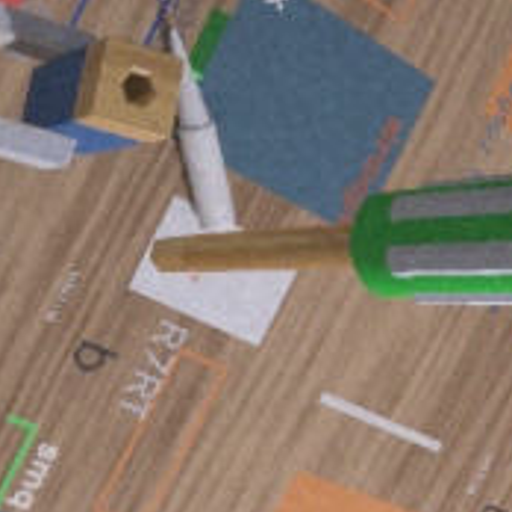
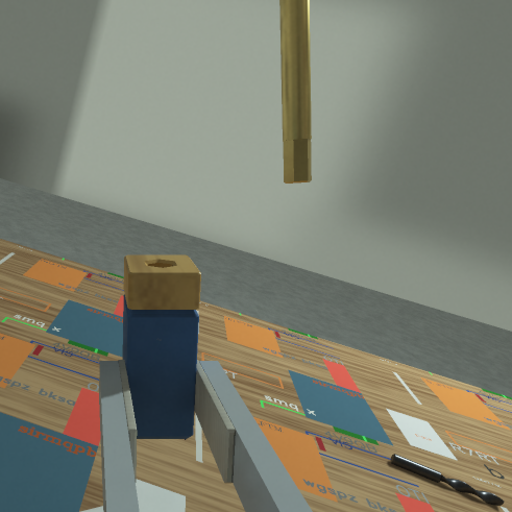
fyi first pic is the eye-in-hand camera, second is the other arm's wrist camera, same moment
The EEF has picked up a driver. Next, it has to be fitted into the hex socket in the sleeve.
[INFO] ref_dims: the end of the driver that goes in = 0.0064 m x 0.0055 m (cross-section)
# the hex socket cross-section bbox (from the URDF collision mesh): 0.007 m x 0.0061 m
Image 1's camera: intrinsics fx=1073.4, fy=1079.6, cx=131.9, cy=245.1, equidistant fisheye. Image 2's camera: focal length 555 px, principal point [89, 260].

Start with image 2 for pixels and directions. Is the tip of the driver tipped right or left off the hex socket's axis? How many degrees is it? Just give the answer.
5° right
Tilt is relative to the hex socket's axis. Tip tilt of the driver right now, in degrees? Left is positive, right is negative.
-5°
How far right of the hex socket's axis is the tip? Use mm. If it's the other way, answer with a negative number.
31
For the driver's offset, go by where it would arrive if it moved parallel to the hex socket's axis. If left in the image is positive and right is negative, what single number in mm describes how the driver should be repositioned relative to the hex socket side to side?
+31 mm
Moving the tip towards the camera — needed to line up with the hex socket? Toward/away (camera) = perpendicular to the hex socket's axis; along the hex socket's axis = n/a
yes
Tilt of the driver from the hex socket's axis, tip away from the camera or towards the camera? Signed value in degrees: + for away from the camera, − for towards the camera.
-6
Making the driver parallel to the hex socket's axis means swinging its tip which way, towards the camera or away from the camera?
away
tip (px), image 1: [162, 254]
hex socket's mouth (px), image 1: [138, 87]
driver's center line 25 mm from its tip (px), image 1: [253, 250]
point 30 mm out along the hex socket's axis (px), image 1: [215, 64]
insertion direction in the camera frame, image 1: [-0.43, 0.00, 0.90]
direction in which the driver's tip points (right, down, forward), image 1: [-0.55, 0.03, 0.84]
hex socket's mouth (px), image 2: [160, 263]
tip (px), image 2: [297, 182]
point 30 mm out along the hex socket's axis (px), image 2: [164, 135]
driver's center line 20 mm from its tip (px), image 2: [296, 96]
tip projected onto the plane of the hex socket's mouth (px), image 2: [290, 260]
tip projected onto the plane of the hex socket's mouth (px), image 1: [117, 253]
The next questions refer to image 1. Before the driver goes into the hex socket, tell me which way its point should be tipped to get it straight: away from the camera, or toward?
Away
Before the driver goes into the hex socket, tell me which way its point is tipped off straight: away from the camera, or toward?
Toward
